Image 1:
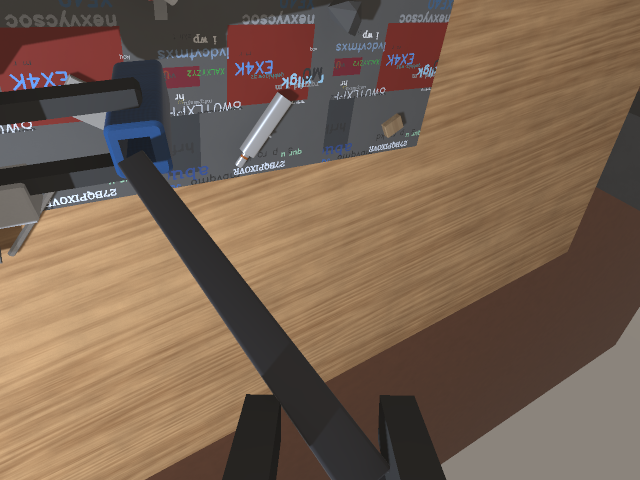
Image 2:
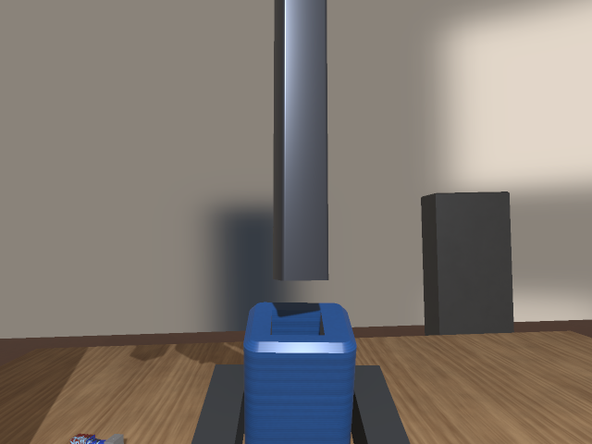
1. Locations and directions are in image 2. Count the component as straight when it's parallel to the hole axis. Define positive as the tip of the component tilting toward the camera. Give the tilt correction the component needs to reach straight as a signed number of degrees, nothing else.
-20

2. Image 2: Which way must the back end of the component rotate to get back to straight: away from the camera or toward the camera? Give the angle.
Toward the camera, 20°
